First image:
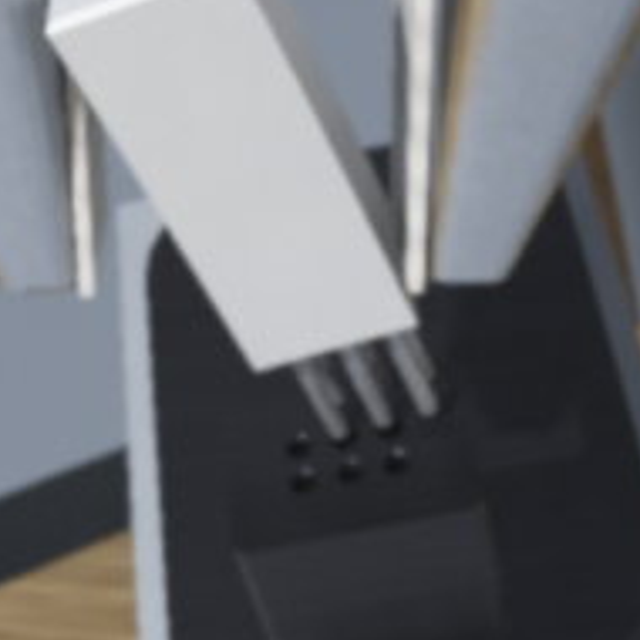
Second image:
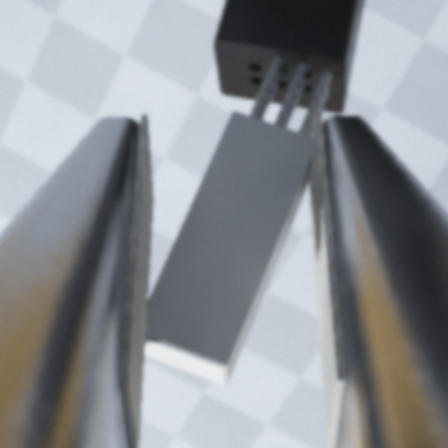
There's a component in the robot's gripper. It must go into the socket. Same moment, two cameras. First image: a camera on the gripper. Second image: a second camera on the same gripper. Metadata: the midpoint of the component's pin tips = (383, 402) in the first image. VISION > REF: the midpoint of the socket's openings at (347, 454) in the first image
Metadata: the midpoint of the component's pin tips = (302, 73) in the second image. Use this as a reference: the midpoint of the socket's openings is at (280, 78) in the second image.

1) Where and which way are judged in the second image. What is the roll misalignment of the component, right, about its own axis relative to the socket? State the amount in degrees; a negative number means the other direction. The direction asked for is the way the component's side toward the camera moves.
3
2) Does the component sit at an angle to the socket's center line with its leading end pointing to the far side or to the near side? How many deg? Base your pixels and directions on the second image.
near side, 1°
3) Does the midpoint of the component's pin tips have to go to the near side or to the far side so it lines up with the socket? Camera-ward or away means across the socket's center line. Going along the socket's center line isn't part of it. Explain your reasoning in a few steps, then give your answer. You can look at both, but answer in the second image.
The second image: leading end at (302, 73), socket at (280, 78)
The first image: leading end at (383, 402), socket at (347, 454)
Let g be the gap along the axis, d the offset away from the second image's camera, and s the offset to the right in the second image
s ≈ 2.0 mm
In the second image it looks -1.0 mm out along the axis: 0.86 g + 0.51 d - 0.01 s = -1.0
In the first image it looks 2.2 mm out along the axis: 0.67 g - 0.73 d - 0.18 s = 2.2
Solving: g = 0.6 mm, d = -2.9 mm
So: far side
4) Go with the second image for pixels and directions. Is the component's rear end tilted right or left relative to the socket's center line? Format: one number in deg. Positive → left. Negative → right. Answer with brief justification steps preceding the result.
Leading end at (302, 73)
30 mm back along its center line: (187, 344)
If it were straight, that would be at (237, 358)
The difference has a component of 52.0 px left
At about 11.34 px/mm, that's 52.0 / 11.34 = 4.6 mm
Its rear end leans asin(4.6 / 30) = 9° that way, so its leading end points right
So: 9
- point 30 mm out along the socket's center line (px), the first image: (210, 9)
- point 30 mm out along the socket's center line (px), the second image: (215, 355)
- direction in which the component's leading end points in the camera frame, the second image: [0.36, -0.79, 0.49]
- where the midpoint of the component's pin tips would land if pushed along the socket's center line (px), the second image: (303, 68)
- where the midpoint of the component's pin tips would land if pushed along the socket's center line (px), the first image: (385, 409)
